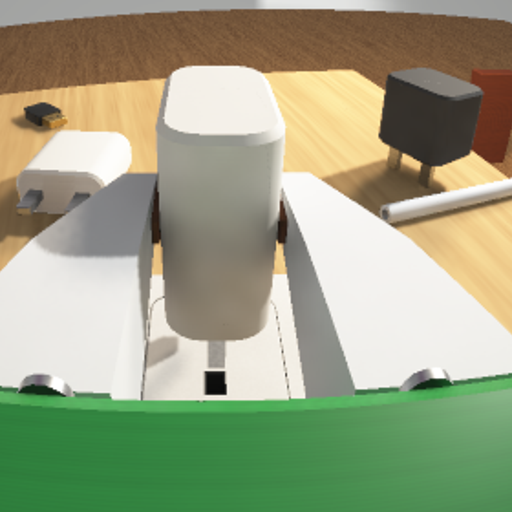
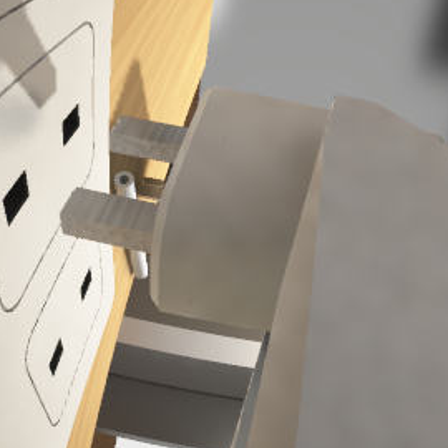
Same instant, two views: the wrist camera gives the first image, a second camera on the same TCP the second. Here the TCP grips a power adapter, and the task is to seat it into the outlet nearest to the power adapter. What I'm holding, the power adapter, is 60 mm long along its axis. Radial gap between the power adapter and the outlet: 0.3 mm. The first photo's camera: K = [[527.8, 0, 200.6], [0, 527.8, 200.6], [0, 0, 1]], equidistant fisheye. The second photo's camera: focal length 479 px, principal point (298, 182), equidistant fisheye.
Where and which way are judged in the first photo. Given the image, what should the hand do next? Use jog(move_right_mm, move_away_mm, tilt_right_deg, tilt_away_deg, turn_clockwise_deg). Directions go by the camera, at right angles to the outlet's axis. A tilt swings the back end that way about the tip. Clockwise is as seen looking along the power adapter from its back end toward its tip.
jog(0.0, 0.0, 0, 0, 0)
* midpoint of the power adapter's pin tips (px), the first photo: (214, 327)
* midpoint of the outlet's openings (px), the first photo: (214, 351)
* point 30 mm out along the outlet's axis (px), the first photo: (216, 259)
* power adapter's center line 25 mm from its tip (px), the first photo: (216, 246)
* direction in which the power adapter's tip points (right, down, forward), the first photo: [0.00, 0.86, 0.51]
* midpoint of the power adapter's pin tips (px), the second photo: (92, 166)
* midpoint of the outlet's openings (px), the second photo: (45, 157)
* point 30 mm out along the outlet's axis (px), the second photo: (217, 191)
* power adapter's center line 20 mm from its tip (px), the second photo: (209, 190)
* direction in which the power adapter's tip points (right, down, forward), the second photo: [-0.98, -0.19, -0.11]
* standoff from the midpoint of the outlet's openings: 8.8 mm
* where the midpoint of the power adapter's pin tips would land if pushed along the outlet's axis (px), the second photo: (45, 157)
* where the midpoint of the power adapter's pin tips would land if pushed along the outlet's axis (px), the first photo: (214, 351)
